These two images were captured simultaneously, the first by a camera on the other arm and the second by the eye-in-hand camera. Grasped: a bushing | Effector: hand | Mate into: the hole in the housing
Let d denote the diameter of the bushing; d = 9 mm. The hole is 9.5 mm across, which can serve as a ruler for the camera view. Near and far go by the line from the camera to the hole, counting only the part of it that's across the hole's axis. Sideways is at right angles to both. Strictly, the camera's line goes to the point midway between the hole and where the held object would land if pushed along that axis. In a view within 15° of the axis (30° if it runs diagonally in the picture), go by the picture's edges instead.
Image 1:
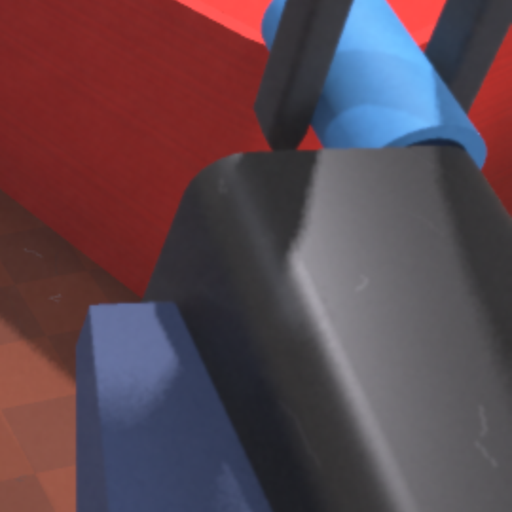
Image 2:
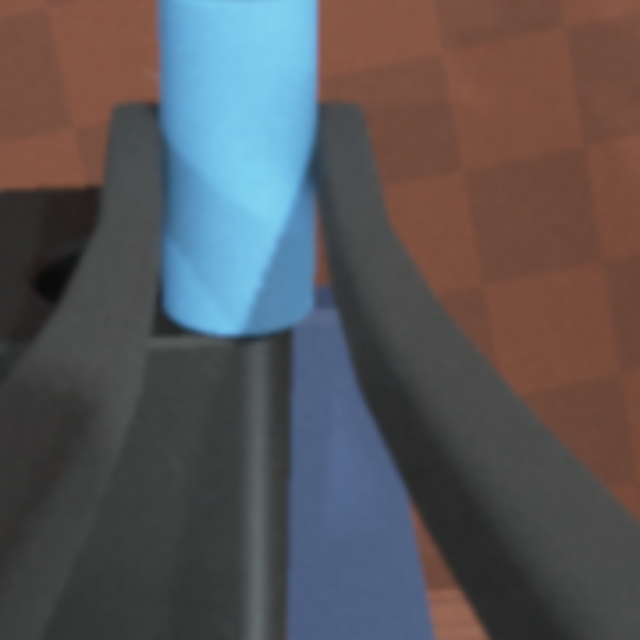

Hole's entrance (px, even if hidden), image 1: (291, 235)
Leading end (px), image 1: (417, 173)
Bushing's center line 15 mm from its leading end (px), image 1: (339, 47)
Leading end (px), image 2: (238, 299)
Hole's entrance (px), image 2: (110, 272)
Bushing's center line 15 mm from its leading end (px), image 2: (237, 63)
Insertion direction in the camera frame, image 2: [0.00, 0.95, 0.33]
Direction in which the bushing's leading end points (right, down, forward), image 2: [0.01, 0.95, 0.31]
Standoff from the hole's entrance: 0.6 mm
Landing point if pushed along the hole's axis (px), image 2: (237, 309)
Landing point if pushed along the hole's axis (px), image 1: (421, 179)
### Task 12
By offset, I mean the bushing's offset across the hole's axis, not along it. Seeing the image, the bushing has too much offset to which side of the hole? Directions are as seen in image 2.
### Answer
The right
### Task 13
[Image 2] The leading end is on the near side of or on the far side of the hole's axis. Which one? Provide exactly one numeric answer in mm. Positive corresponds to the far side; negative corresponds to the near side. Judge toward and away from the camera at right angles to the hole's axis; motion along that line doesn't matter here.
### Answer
-5.0
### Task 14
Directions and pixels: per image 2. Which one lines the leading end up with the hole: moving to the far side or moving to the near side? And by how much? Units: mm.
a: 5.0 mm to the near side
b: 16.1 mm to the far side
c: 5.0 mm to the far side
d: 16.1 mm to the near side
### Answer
c
